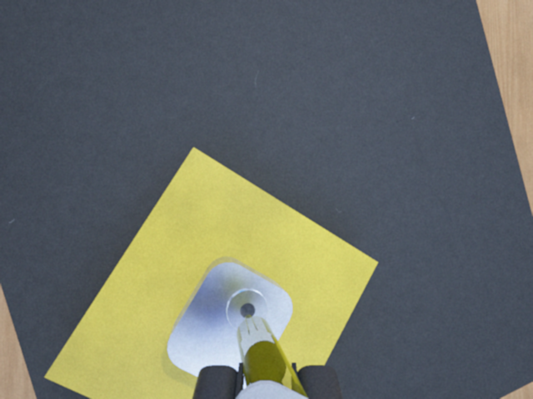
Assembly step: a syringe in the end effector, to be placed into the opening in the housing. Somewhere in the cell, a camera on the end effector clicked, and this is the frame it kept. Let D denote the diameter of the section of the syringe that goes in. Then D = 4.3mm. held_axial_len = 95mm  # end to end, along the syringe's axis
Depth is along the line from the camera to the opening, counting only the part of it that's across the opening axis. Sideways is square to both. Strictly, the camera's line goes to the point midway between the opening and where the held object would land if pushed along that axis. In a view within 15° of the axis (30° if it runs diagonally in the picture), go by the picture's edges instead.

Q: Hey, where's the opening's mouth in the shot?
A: (247, 310)

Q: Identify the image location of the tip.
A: (248, 318)

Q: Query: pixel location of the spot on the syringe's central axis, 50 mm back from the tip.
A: (266, 369)

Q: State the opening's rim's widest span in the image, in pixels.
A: 16 px

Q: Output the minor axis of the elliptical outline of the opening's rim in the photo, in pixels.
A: 15 px

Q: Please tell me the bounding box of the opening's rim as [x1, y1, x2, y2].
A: [240, 303, 255, 318]

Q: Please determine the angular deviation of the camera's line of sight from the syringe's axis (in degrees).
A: 20°

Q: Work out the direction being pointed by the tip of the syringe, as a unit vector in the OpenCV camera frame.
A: [-0.18, 0.04, 0.98]

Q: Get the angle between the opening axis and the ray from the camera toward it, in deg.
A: 20°

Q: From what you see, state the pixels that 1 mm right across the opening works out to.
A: 2.0

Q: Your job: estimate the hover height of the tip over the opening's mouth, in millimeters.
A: 3 mm

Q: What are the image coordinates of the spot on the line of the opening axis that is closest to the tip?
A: (248, 313)

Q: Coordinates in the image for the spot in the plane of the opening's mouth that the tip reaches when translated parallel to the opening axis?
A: (247, 315)

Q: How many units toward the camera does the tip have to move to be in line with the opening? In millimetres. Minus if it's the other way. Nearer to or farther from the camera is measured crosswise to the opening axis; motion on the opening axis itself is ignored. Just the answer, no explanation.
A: +2

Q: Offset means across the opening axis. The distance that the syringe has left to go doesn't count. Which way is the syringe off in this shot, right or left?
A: It's off to the left.

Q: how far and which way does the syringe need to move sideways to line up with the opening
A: 1 mm right

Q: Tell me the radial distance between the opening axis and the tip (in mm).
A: 3 mm
